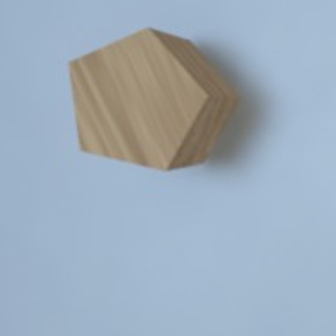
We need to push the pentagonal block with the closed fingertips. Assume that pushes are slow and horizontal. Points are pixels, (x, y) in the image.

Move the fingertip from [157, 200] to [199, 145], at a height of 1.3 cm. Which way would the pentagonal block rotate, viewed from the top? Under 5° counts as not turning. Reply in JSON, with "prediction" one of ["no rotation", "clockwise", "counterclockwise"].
{"prediction": "counterclockwise"}
